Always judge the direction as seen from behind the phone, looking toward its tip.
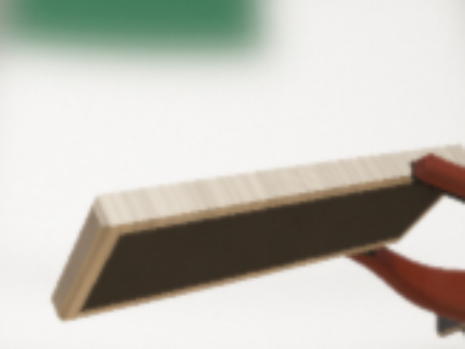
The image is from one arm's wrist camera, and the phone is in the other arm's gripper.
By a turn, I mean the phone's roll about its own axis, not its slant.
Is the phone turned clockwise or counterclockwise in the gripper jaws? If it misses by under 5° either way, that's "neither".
Clockwise
